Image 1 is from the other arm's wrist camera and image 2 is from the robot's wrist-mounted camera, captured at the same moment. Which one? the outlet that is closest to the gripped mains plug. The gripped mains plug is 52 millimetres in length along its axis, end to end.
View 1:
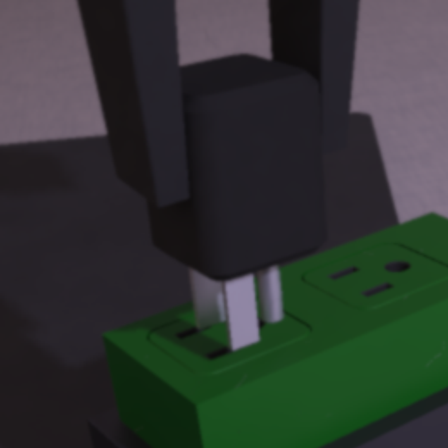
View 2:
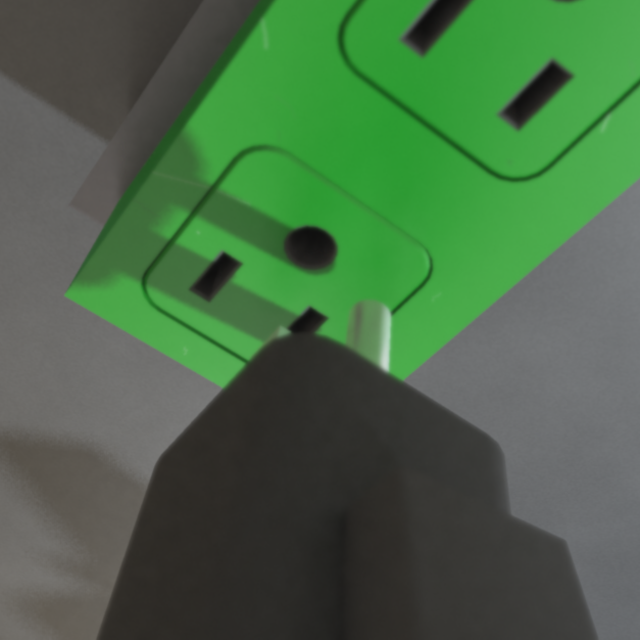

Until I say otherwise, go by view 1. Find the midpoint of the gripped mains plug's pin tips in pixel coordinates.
(248, 327)
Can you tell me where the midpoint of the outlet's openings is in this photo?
(228, 332)
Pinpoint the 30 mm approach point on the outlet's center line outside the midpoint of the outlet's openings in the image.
(209, 200)
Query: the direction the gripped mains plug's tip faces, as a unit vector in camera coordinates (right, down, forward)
[0.05, 0.87, 0.50]
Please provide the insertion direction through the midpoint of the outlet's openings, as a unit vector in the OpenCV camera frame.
[0.07, 0.85, 0.52]
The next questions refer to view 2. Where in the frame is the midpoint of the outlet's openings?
(282, 278)
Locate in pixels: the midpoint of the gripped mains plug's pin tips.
(339, 343)
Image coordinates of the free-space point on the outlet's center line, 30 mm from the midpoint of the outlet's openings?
(232, 479)
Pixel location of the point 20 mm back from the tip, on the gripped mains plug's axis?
(323, 475)
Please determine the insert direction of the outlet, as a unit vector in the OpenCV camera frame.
[0.11, -0.58, 0.81]
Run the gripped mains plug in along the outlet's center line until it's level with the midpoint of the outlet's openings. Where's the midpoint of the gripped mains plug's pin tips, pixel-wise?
(343, 317)
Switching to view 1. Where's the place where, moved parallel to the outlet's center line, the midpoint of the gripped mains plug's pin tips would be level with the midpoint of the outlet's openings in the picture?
(251, 347)
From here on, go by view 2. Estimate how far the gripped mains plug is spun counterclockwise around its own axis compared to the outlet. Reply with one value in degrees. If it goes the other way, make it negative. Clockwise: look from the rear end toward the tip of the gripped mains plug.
0
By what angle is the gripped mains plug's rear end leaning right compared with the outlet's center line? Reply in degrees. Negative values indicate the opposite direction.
1
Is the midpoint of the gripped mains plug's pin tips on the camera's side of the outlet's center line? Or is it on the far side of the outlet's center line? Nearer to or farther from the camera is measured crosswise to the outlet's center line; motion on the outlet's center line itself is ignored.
Far side
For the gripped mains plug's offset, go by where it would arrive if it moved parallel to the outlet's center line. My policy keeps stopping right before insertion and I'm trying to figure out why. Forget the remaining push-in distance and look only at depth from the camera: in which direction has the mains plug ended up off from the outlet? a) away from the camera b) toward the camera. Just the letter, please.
a
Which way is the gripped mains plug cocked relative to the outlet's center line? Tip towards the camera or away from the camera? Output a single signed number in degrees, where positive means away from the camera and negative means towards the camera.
2
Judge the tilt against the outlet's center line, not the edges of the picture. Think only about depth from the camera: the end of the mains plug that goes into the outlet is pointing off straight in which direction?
Away from the camera
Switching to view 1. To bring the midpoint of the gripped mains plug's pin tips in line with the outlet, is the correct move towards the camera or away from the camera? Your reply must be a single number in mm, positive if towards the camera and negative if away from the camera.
-8.1
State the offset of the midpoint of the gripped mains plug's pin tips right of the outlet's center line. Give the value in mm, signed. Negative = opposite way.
4.3
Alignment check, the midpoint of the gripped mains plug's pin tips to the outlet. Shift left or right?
Left
